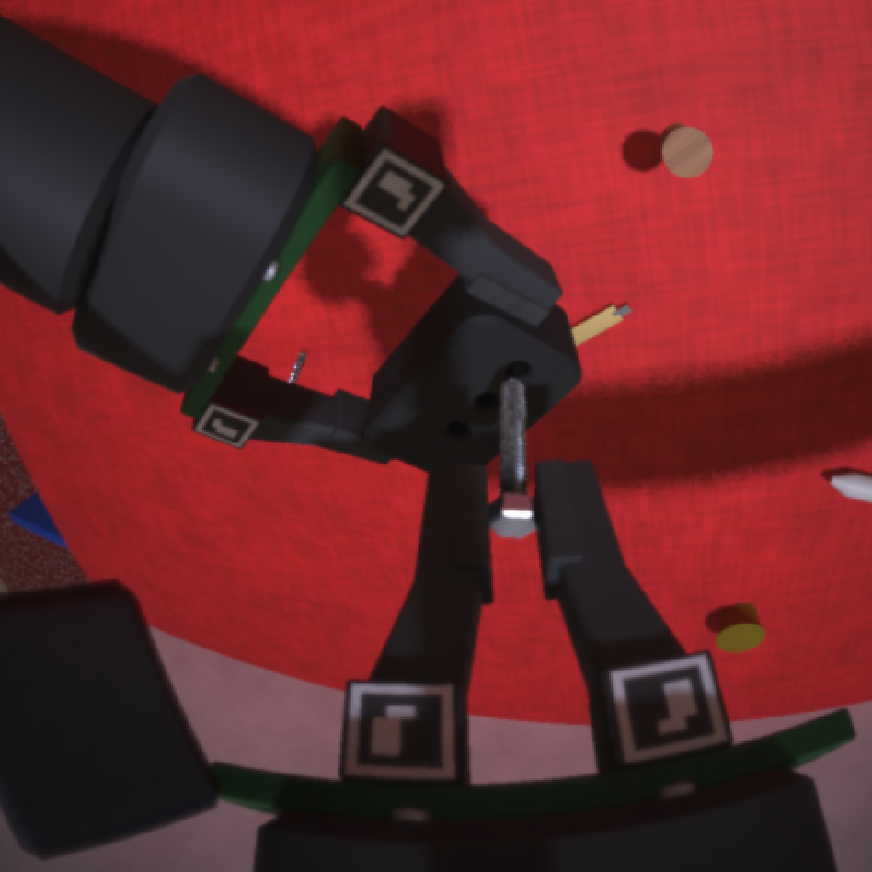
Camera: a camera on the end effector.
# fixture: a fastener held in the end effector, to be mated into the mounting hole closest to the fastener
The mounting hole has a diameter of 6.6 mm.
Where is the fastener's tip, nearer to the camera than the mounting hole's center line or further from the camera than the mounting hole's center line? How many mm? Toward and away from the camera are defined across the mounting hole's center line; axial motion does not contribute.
nearer, 4 mm
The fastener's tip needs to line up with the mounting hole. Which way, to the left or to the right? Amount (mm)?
right, 2 mm
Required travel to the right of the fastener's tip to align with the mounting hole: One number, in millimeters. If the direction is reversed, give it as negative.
2
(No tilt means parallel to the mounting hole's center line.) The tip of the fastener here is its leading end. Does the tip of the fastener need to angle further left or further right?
Further left
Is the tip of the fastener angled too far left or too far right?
Too far right
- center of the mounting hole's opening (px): (518, 372)
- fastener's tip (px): (512, 387)
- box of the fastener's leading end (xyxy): [500, 378, 523, 395]
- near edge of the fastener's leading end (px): (511, 378)
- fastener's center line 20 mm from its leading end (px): (513, 449)
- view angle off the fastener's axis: 44.0°
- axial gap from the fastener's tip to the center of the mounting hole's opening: 10 mm
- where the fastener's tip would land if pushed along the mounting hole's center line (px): (509, 362)
